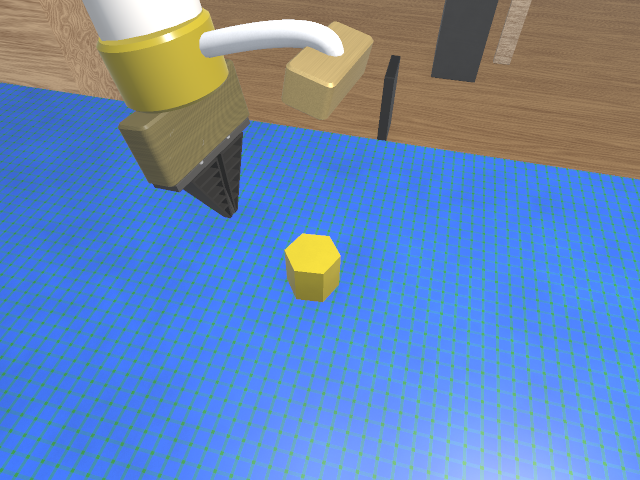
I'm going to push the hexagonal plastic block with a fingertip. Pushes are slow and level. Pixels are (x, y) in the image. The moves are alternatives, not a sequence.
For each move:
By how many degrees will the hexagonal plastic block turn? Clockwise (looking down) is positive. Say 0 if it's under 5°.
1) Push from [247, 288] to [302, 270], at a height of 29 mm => -6
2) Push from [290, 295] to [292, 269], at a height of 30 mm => 28
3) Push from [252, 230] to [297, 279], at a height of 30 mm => -42
